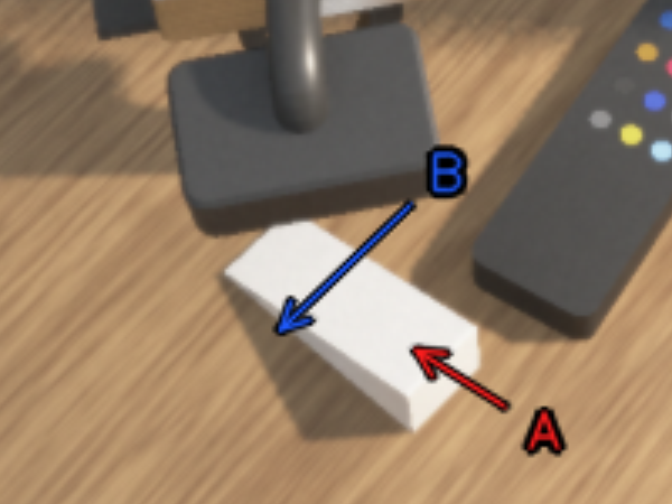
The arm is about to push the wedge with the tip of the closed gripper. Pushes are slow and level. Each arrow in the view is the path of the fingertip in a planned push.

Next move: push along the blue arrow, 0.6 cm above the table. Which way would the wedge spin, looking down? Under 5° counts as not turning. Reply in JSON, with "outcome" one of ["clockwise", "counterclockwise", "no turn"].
{"outcome": "counterclockwise"}
